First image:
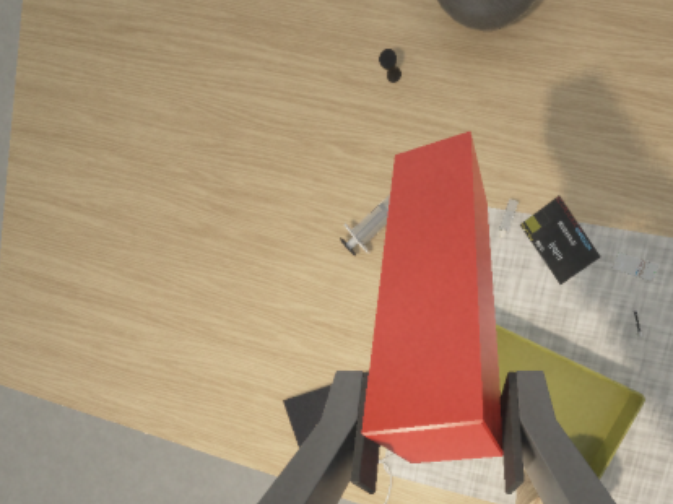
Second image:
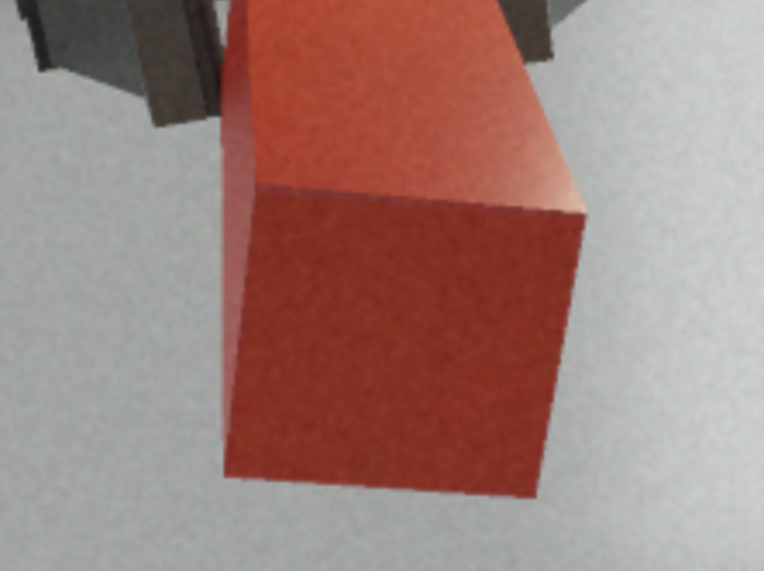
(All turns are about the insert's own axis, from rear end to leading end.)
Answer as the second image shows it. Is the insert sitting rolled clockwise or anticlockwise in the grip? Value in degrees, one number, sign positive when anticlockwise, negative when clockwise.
-16

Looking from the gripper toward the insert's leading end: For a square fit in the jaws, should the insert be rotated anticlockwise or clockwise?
Clockwise

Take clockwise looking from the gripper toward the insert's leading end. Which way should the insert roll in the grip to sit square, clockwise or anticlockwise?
Clockwise
